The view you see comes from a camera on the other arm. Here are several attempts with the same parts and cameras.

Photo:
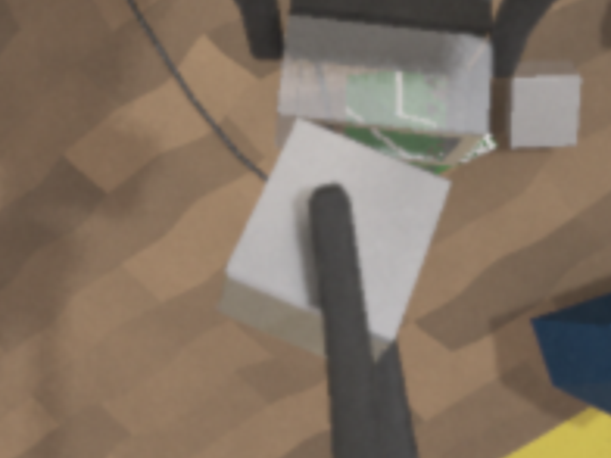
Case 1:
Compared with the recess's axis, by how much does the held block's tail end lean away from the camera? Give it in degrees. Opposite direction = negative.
-19
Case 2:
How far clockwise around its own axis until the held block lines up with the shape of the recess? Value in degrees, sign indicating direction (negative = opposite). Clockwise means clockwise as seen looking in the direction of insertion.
-2
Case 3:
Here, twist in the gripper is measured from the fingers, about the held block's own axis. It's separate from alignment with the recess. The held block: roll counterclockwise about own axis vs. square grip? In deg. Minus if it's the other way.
-20
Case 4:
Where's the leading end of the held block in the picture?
[364, 172]
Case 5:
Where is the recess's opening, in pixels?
[374, 142]
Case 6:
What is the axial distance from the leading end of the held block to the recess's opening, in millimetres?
5.8

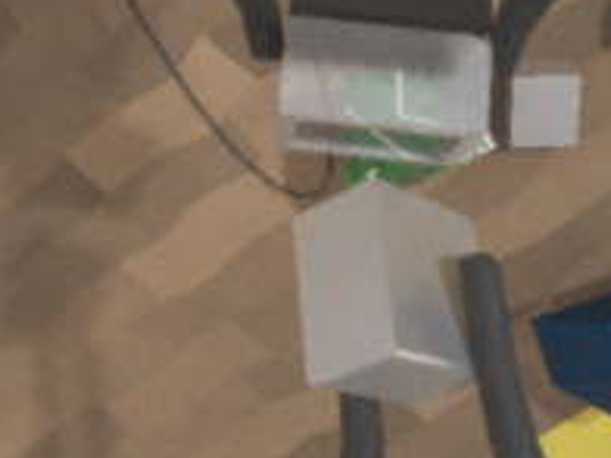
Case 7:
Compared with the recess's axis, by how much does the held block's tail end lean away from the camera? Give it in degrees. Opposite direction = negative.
-18
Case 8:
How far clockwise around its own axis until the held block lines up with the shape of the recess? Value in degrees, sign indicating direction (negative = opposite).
-42
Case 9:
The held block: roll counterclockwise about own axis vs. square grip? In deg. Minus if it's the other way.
1
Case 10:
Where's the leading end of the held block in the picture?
[384, 216]
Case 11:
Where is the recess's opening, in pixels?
[374, 142]
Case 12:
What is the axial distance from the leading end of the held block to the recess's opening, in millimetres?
11.7

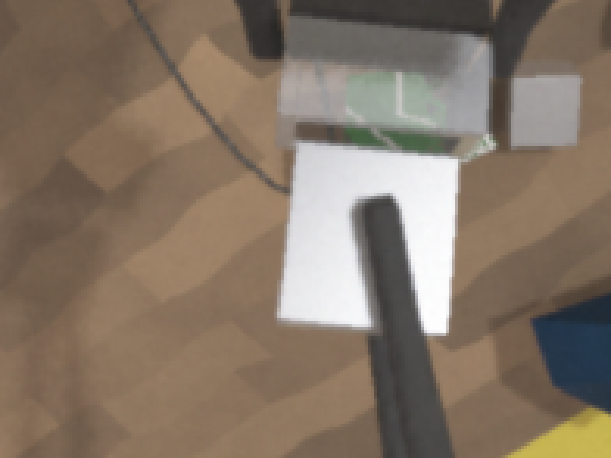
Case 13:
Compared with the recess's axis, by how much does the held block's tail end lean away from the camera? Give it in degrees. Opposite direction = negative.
0
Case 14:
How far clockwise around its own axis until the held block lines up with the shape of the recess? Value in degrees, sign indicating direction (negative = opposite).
0
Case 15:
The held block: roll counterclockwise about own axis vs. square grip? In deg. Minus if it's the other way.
0
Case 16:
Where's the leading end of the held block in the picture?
[372, 158]
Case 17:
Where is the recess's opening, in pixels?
[374, 142]
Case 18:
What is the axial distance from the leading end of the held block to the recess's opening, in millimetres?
2.6

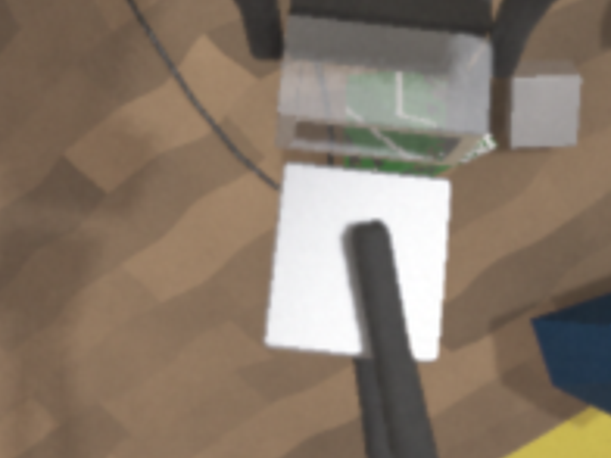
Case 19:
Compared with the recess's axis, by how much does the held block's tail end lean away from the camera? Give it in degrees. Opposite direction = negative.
0
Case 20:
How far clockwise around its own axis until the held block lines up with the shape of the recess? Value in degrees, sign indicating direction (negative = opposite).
-2
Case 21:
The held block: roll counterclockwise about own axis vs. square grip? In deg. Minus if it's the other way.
0
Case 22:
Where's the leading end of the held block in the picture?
[361, 179]
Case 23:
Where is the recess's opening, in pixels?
[374, 142]
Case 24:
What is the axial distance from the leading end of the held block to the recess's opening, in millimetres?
6.6

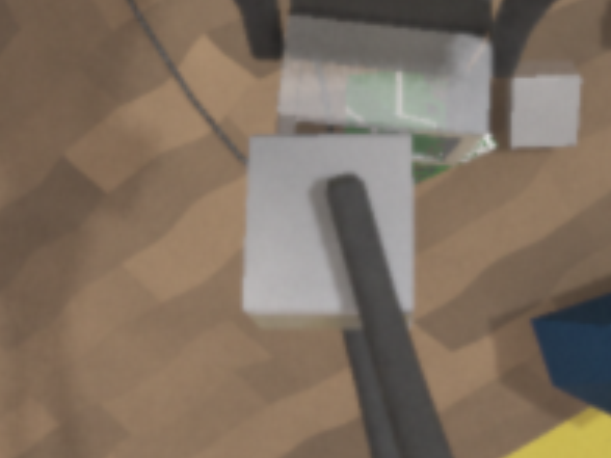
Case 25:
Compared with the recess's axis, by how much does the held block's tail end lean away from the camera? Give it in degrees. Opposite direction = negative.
-6
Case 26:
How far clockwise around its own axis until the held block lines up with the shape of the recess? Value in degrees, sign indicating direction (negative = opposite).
8
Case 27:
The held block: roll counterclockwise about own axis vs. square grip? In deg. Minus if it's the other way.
8
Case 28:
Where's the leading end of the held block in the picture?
[333, 149]
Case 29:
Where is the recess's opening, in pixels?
[374, 142]
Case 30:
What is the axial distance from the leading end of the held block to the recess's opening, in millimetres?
1.9

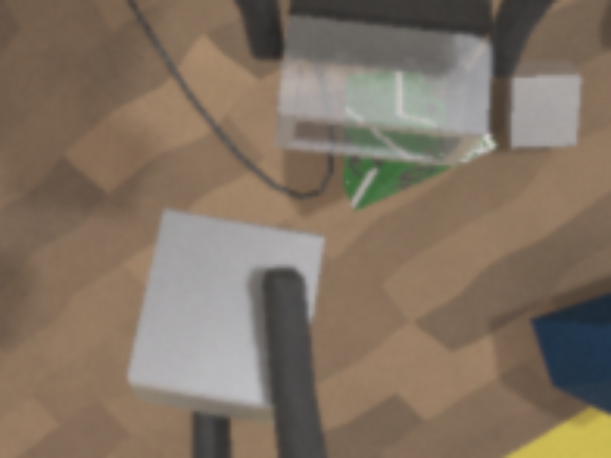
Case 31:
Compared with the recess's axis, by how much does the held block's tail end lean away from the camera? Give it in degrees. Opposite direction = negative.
-12
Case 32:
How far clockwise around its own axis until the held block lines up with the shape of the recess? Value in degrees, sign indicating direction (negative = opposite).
0
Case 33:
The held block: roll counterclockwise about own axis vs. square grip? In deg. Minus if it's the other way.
26
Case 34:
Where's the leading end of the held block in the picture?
[243, 237]
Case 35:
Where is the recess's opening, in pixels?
[374, 142]
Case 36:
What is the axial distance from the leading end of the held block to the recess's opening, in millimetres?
17.1

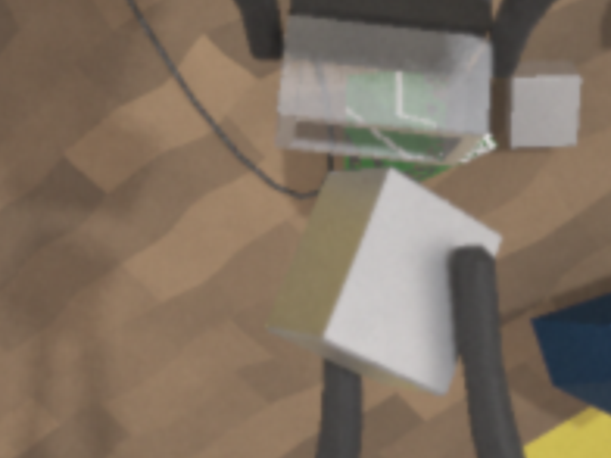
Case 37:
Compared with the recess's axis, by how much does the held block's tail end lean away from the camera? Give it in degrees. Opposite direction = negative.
-7
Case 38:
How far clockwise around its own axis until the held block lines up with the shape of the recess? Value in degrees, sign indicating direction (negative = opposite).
-31
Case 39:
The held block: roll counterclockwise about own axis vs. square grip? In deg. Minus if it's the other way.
19
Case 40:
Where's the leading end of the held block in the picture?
[416, 202]
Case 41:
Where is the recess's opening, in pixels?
[374, 142]
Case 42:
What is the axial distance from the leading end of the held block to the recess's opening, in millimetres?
9.0

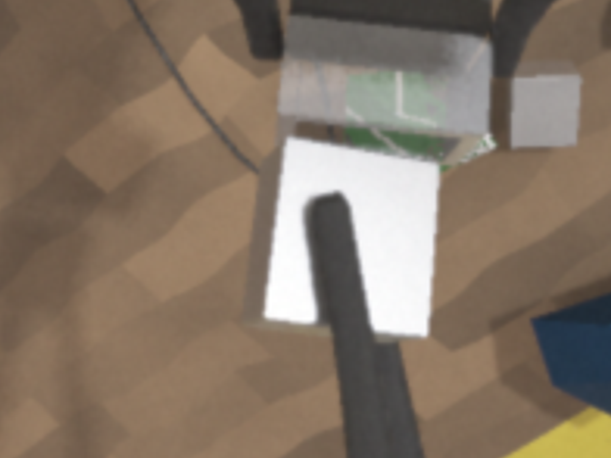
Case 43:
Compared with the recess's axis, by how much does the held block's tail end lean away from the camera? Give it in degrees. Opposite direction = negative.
-3
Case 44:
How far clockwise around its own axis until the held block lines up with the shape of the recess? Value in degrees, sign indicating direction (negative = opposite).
-13
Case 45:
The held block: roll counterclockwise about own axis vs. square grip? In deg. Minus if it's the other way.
-29
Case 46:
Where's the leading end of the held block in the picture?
[347, 160]
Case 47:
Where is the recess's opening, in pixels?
[374, 142]
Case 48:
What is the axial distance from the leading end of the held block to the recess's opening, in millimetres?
3.3
